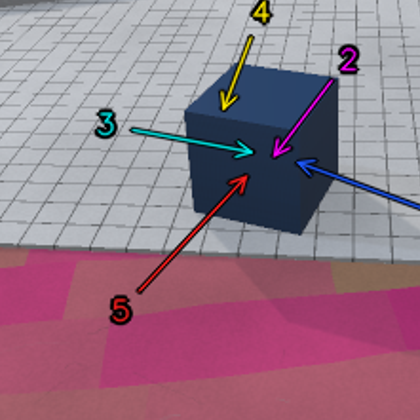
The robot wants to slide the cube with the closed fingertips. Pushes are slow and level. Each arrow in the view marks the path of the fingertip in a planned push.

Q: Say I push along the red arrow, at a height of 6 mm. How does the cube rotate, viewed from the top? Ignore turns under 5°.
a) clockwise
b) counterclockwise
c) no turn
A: a
